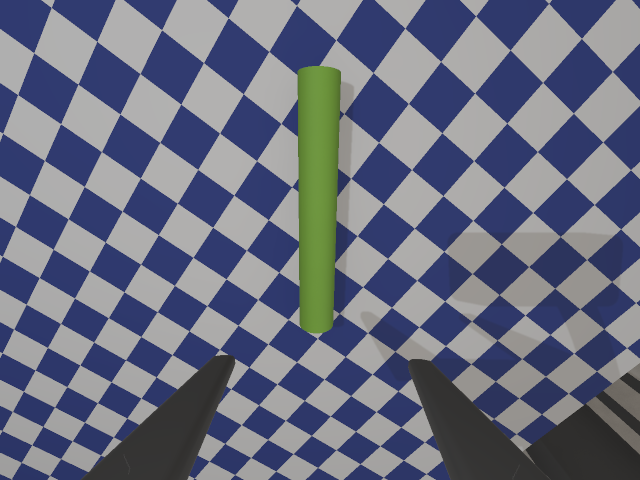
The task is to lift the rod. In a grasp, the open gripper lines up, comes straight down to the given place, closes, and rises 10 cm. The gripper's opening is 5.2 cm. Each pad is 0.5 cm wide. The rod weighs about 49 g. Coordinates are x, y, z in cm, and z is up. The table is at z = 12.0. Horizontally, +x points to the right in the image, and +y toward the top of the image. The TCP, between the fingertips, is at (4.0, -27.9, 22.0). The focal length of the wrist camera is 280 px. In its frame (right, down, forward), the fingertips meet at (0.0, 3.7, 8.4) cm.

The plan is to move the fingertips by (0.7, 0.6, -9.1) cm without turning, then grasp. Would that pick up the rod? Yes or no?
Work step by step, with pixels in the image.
Open fingertips: (292, 247) and (377, 248)
Their height above the table: 0.8 cm
Way in: clear.
The fingers overlap it by 1.3 cm from their tips.
Width at the pads: 2.1 cm
Once gripped, the pads press on it about 5° from head-on.
Weight: about 49 g
Center of mass: (317, 214), 2.1 cm horizontally from the middle of where it's gripped
The pads can hold that.
Answer: Yes
